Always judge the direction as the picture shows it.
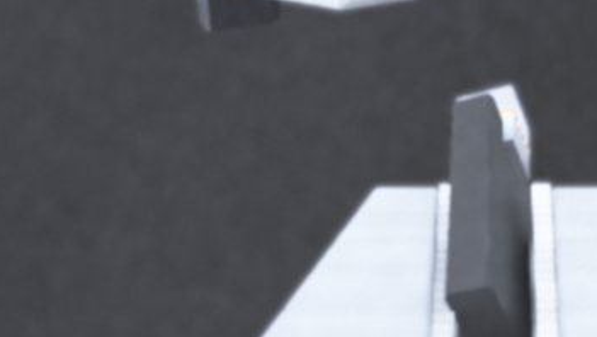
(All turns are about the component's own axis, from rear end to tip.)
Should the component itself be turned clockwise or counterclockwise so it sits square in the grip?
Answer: clockwise
